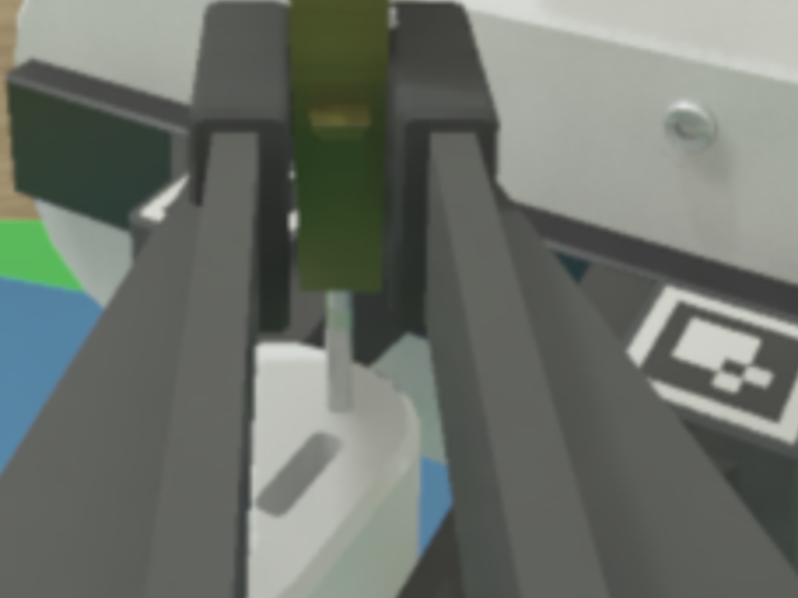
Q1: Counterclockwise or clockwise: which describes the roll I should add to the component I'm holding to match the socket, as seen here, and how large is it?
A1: Clockwise, 32°.

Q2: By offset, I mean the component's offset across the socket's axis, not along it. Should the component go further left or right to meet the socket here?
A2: left

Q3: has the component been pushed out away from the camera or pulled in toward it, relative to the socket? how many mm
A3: pushed out away from the camera, 11 mm

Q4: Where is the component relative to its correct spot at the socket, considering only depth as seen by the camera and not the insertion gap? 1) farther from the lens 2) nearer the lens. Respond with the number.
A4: 1
